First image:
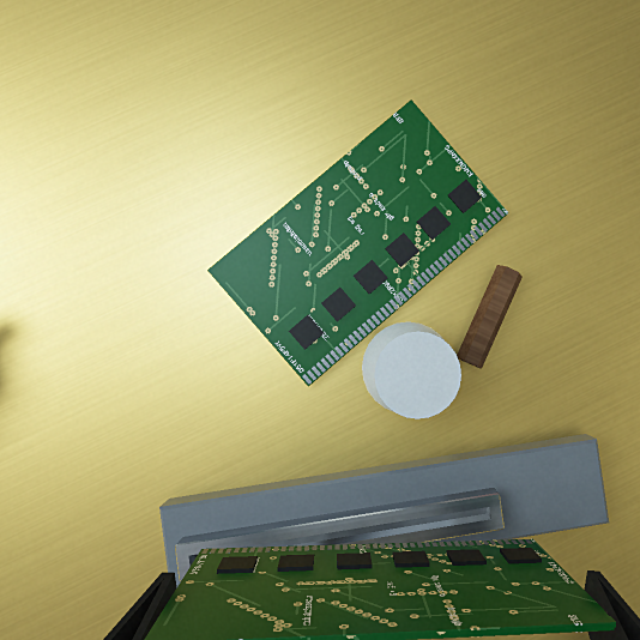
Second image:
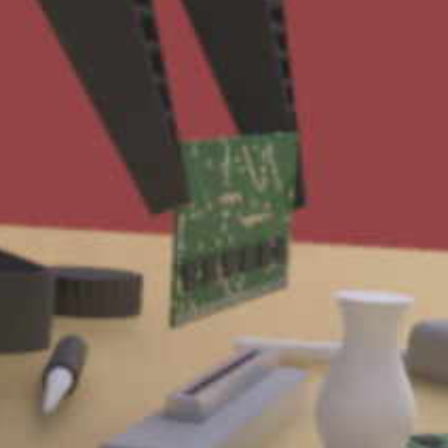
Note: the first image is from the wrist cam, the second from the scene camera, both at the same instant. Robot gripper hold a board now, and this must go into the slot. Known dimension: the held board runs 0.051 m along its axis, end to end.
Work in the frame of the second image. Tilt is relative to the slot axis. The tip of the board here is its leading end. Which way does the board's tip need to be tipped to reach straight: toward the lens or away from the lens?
Toward the lens, by 3°.
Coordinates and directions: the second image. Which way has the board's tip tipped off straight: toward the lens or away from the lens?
Away from the lens, by 3°.
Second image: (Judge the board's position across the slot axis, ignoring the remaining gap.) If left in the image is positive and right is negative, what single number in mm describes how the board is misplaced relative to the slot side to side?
-1 mm
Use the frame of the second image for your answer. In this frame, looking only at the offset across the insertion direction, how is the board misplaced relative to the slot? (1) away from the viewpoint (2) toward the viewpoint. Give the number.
2
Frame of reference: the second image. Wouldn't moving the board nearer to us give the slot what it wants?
No
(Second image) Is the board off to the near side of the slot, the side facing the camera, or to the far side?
near
